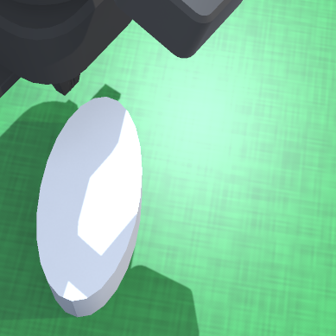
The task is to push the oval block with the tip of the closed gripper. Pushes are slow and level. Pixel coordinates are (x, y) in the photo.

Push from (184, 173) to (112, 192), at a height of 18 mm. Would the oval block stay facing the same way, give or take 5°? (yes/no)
yes

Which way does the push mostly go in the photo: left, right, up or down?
left
